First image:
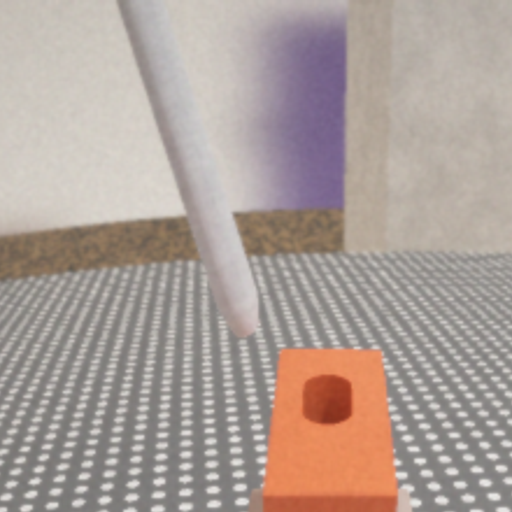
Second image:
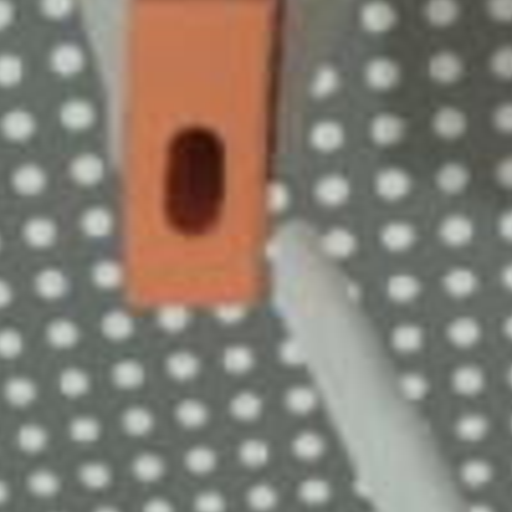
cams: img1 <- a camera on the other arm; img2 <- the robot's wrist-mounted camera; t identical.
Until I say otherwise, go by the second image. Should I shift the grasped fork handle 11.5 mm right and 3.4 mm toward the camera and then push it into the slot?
No. That move goes the wrong way. Swing the grasped fork handle's back end 17° left and 8° toward the camera, pivoting on its leading end. Shift the grasped fork handle 11.5 mm left and 3.4 mm toward the camera. Then slide it straight in.
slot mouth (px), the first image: (327, 398)
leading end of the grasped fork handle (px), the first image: (248, 330)
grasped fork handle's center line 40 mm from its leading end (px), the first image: (157, 51)
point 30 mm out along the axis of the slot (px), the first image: (328, 181)
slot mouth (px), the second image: (194, 182)
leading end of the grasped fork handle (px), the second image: (286, 248)
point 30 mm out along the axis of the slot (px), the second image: (168, 264)
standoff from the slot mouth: 7.8 mm
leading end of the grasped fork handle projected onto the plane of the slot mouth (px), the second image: (289, 227)
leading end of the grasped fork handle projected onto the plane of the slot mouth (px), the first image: (251, 379)
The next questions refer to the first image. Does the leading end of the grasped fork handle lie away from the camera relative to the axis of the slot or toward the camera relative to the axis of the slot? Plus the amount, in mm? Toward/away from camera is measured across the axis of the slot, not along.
away, 5.9 mm
